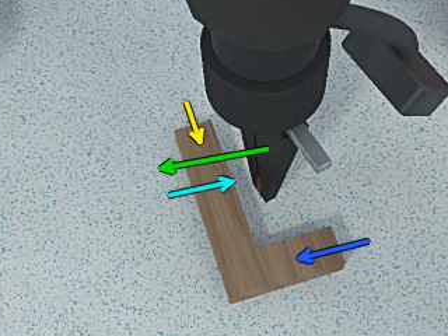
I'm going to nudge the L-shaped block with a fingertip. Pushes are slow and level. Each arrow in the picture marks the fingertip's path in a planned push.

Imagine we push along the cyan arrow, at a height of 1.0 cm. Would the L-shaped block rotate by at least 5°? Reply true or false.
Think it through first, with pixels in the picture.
The push goes from [170, 195] to [232, 181].
In the picture, it goes mostly right.
The center of mass is at [242, 222].
The push's line passes above the center of mass.
Pushing right, above the center of mass, turns it clockwise.
Answer: true
